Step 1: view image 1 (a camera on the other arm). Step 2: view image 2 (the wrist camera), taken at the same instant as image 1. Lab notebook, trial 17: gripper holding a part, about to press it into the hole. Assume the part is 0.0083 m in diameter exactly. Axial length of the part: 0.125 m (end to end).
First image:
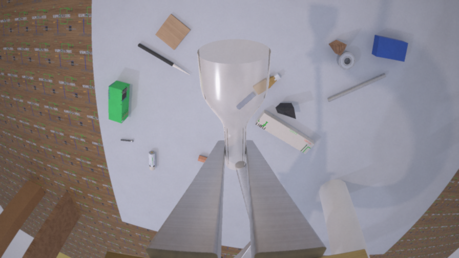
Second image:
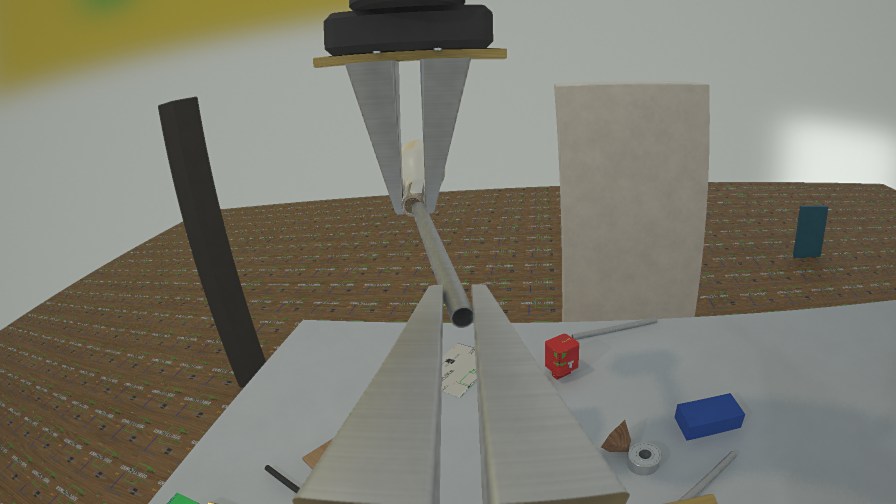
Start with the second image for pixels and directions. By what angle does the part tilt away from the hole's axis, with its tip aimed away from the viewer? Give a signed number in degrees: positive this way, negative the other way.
+9
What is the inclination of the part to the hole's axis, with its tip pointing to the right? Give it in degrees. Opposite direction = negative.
-9
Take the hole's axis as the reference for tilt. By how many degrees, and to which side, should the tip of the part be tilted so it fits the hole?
9° to the right
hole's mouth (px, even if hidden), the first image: (235, 162)
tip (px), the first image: (240, 164)
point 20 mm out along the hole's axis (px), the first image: (235, 180)
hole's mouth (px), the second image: (413, 205)
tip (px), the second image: (418, 208)
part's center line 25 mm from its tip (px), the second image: (424, 222)
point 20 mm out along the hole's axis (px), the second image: (410, 220)
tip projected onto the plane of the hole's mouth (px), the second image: (419, 206)
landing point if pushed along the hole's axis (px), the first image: (240, 161)
